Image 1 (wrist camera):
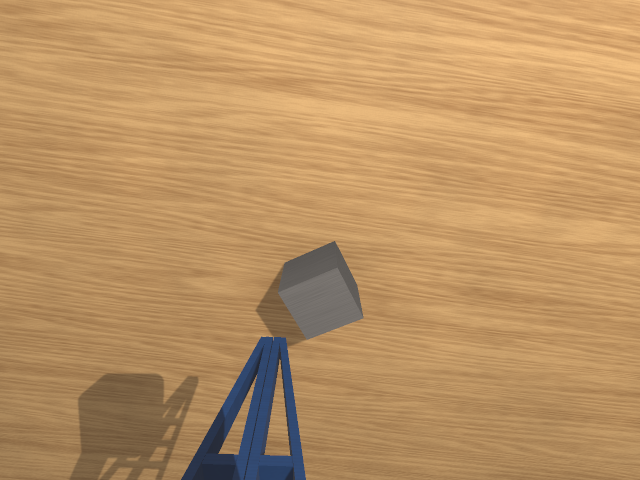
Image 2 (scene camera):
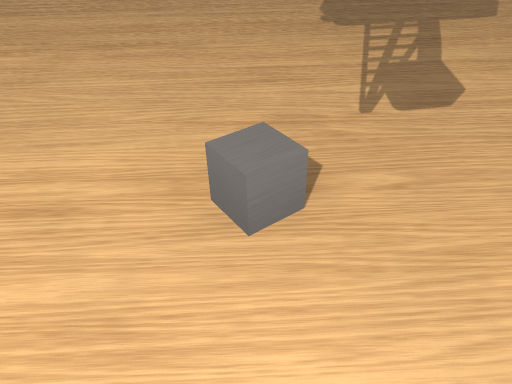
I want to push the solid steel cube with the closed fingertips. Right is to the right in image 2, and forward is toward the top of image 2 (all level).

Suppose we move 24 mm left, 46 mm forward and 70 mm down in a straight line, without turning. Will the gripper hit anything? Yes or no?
No
